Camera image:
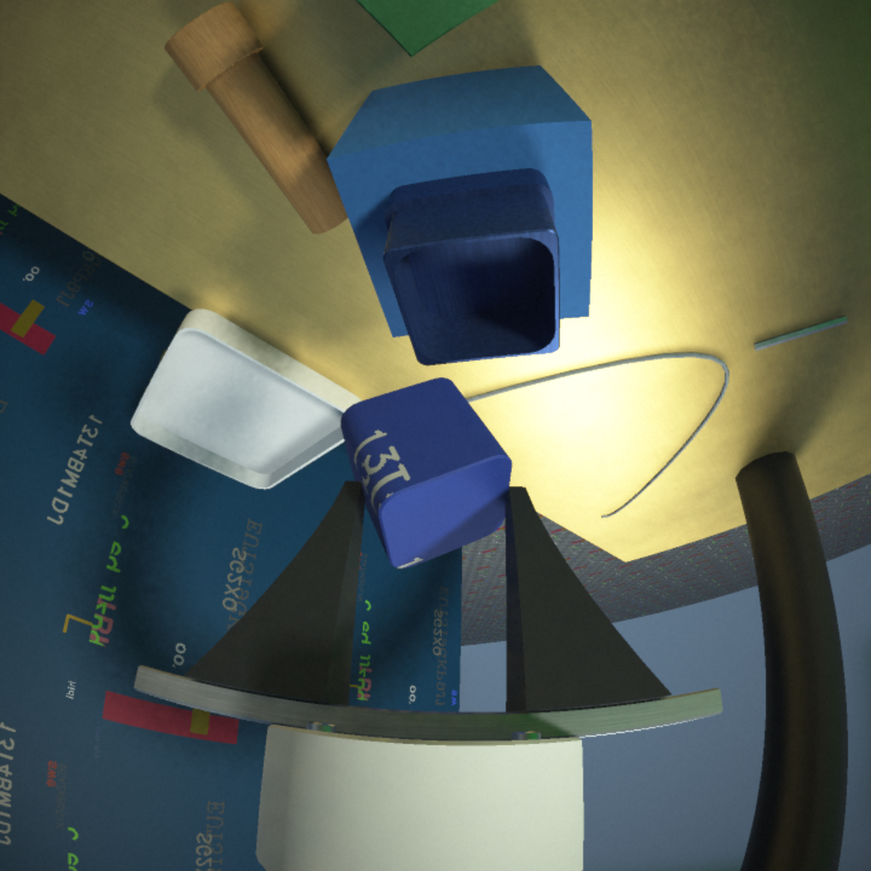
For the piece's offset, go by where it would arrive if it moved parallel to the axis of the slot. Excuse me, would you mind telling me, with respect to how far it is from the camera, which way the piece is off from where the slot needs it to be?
Too far from the camera
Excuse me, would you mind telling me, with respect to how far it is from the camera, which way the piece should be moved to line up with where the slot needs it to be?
Nearer the camera
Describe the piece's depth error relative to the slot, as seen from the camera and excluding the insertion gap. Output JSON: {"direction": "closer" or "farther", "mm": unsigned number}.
{"direction": "farther", "mm": 38.4}
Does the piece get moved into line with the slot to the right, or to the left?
right
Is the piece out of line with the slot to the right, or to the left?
left
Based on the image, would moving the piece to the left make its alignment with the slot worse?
Yes
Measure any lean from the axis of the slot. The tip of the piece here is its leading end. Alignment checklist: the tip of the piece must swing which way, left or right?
right
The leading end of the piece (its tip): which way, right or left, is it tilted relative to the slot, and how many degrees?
Left, 25°
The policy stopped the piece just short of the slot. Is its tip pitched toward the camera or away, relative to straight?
Its tip is pitched away from the camera.
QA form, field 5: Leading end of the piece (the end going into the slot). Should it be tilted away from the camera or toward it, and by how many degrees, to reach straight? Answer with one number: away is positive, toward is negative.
-12°
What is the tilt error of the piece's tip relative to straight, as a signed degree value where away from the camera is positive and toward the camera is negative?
+12°
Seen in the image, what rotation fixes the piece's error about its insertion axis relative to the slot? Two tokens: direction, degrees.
anticlockwise 11
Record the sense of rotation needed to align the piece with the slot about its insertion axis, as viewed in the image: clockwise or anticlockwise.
anticlockwise
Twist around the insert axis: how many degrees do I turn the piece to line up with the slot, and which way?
11°, counterclockwise
